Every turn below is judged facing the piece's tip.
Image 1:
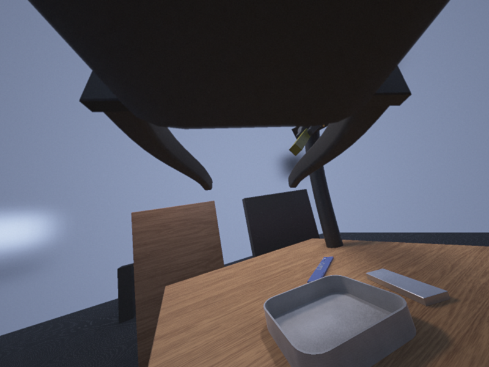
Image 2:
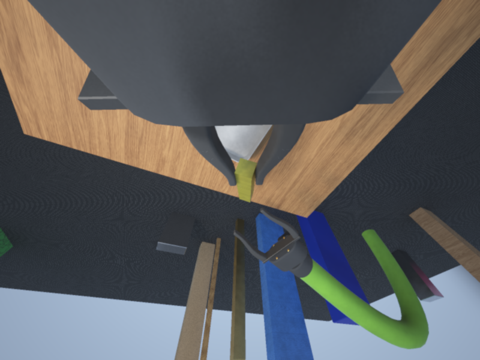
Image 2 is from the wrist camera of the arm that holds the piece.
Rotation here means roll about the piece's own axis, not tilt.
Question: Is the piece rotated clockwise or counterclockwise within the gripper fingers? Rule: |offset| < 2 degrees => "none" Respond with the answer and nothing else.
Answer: counterclockwise
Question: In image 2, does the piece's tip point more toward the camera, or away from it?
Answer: away
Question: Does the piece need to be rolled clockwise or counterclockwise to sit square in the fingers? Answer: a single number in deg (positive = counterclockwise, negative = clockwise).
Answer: -19.9
